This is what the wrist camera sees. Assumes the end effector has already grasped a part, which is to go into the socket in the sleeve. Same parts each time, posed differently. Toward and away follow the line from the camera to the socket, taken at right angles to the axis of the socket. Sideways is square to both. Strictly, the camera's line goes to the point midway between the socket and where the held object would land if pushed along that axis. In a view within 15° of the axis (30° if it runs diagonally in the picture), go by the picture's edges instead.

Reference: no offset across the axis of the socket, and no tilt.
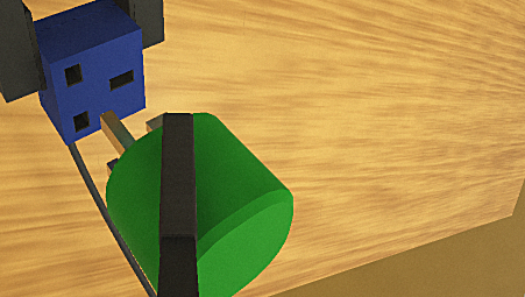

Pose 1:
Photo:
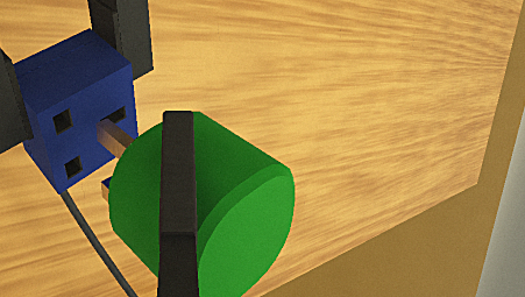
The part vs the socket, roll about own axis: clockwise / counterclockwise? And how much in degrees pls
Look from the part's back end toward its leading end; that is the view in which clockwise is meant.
Clockwise, 9 deg

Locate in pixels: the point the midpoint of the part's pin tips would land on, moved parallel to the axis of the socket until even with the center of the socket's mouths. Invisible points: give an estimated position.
(110, 126)

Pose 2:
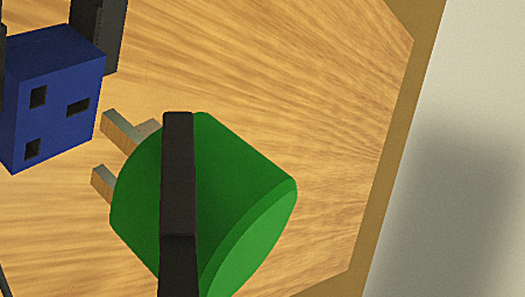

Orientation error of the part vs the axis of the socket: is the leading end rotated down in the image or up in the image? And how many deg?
0 deg

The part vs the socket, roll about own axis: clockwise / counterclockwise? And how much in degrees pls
Counterclockwise, 1 deg

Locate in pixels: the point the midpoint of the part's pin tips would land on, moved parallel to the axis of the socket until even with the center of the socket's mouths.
(76, 90)

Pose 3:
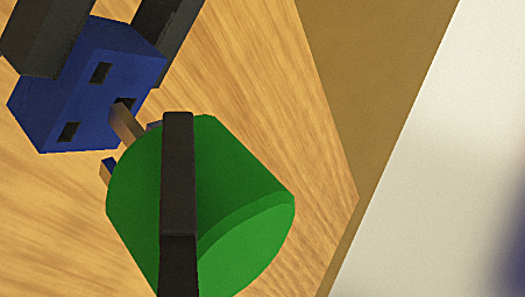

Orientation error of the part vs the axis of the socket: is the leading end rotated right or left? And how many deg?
Right, 3 deg

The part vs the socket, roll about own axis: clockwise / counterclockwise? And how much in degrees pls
Counterclockwise, 22 deg

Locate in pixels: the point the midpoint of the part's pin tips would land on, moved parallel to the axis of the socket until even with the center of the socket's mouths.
(116, 109)

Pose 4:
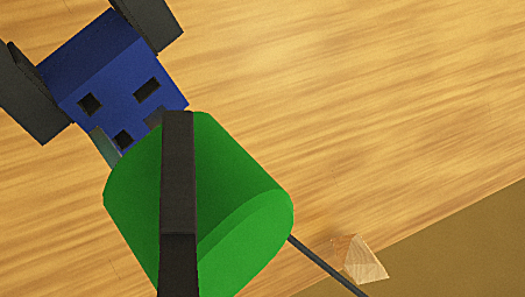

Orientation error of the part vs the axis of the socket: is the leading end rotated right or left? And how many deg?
Left, 1 deg

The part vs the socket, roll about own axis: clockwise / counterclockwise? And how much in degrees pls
Clockwise, 2 deg

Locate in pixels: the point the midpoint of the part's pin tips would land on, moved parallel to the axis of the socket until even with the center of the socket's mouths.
(121, 111)

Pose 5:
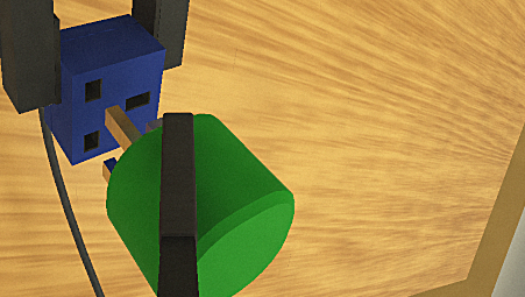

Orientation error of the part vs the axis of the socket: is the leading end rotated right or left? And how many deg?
0 deg

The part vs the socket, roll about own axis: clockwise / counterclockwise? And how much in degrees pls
0 deg

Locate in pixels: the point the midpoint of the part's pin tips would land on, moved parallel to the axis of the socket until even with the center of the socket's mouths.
(118, 108)

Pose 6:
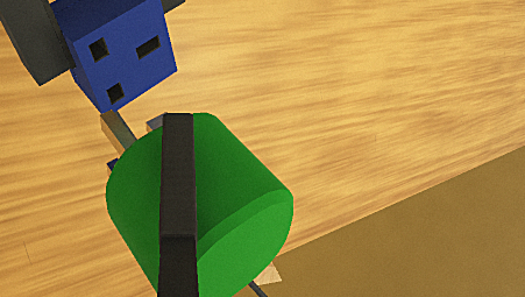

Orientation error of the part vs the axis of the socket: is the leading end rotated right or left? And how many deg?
Right, 2 deg

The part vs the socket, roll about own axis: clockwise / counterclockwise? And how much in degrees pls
Clockwise, 11 deg

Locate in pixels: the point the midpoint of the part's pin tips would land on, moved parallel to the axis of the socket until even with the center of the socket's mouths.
(102, 92)
